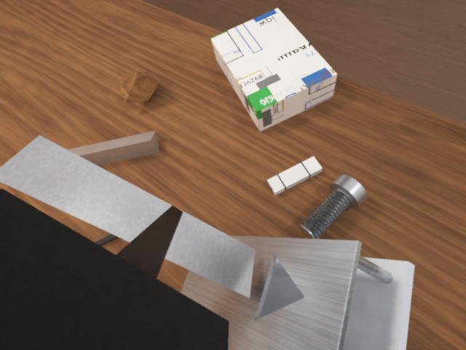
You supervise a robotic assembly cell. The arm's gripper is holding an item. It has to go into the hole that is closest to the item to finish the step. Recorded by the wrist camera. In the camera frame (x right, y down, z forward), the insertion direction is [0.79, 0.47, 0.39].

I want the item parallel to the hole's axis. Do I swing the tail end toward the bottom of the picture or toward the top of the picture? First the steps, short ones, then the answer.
Leading end at (243, 277)
50 mm back along its center line: (153, 233)
If it were straight, that would be at (152, 239)
The difference has a component of 6.2 px toward the top of the picture
At about 2.4 px/mm, that's 6.2 / 2.4 = 2.6 mm
Its tail end leans asin(2.6 / 50) = 3° that way, so its leading end points toward the bottom of the picture
So: down
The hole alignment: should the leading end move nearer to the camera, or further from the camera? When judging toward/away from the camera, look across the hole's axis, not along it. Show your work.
Leading end at (243, 277), hole at (276, 289)
Gap along the axis ≈ 8.0 mm
Pushed straight in, it lands at (256, 282)
Its miss has a component of 21.3 px further from the camera
Scale that way ≈ 1.28 px/mm
Offset = 21.3 / 1.28 = 16.6 mm
So: nearer
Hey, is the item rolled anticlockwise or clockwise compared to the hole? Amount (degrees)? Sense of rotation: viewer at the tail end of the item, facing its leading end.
32 degrees clockwise
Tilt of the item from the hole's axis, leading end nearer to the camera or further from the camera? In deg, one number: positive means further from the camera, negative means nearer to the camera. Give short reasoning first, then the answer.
If it were straight, the item would be seen about 57° from end-on
It's seen about 63° from end-on
Its tail end leans 63 - 57 = 6° further from the camera, so its leading end points nearer to the camera
So: -6
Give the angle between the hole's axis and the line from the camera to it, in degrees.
51
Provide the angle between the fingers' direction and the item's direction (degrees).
80
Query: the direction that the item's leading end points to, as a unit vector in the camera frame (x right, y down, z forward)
[0.82, 0.50, 0.29]
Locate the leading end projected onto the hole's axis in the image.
(263, 283)
